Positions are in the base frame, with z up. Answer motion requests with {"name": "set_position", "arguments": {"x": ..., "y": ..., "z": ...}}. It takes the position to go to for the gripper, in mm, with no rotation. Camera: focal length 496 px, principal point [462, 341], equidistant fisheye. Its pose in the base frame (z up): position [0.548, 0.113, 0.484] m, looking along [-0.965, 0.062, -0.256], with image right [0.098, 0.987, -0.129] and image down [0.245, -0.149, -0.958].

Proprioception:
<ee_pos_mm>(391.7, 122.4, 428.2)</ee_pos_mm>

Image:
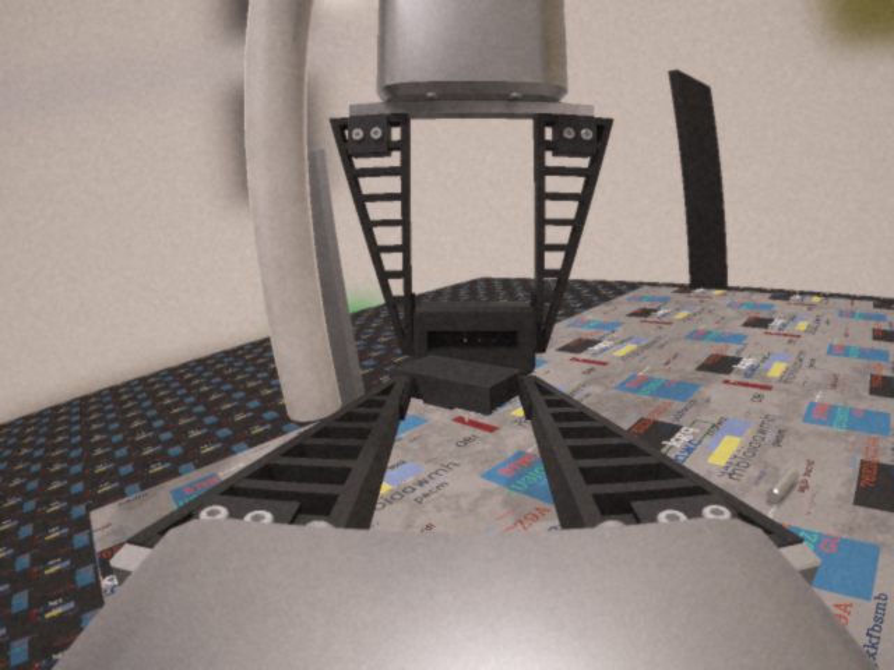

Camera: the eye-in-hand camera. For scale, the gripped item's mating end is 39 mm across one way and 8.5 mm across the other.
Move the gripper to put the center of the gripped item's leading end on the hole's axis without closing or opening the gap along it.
{"name": "set_position", "arguments": {"x": 391.5, "y": 123.4, "z": 433.9}}

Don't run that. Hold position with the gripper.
{"name": "set_position", "arguments": {"x": 391.7, "y": 122.4, "z": 428.2}}
